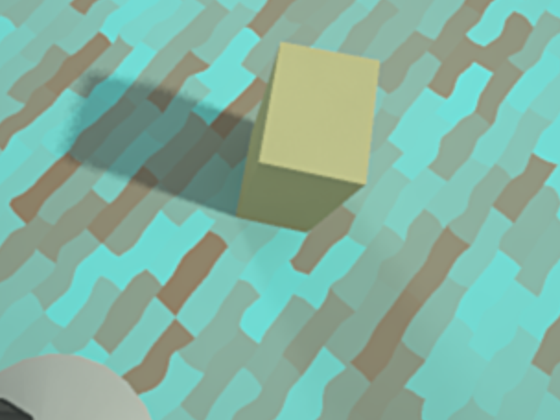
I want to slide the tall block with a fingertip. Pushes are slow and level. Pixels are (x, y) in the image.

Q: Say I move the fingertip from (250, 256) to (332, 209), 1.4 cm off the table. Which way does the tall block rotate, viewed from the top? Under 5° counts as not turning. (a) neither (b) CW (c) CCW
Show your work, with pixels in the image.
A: In the image, it goes mostly right.
The center of mass is at (295, 152). Projected to the push's height, it's at (284, 170).
The push's line passes below the center of mass.
Pushing right, below the center of mass, turns it counterclockwise.
Answer: c
